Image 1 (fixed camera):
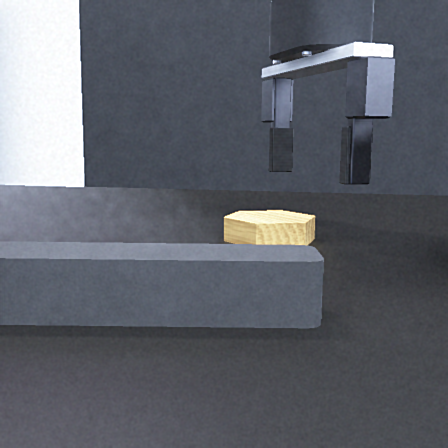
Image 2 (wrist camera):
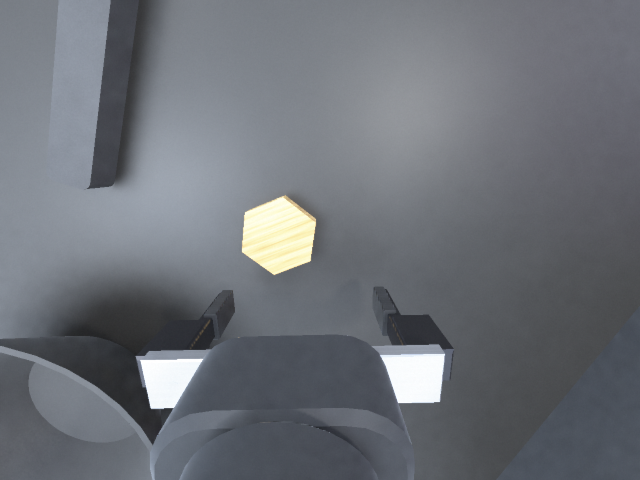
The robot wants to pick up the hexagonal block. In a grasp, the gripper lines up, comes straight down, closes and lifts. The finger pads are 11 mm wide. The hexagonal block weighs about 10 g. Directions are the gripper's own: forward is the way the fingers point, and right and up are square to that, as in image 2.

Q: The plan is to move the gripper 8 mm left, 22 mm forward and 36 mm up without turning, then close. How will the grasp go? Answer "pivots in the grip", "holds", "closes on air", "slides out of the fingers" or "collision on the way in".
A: holds
